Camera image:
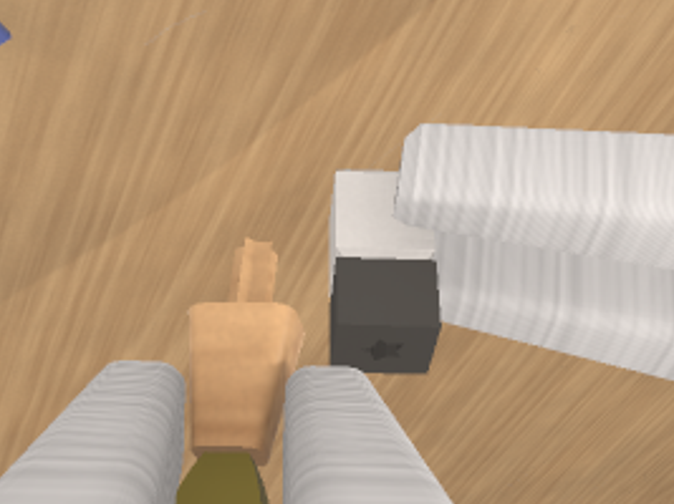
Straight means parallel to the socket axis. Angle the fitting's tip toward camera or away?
away
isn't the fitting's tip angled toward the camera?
yes
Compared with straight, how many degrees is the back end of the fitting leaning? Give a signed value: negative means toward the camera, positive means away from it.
+4°
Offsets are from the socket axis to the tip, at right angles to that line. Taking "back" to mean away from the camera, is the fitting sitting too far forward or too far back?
too far forward
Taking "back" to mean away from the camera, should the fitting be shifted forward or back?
back
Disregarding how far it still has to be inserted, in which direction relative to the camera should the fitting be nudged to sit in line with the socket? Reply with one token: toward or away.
away
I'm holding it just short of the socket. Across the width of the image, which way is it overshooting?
To the left.
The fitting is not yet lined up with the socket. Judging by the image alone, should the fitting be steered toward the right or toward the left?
Toward the right
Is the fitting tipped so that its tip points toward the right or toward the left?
Its tip points toward the right.
